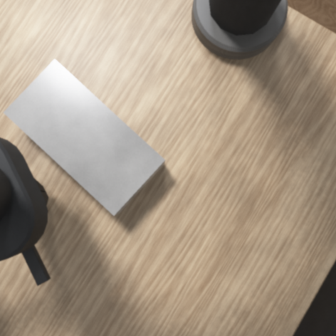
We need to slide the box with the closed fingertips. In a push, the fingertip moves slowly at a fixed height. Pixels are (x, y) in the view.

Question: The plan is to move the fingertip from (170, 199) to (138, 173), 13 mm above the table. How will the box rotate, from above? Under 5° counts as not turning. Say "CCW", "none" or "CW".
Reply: none
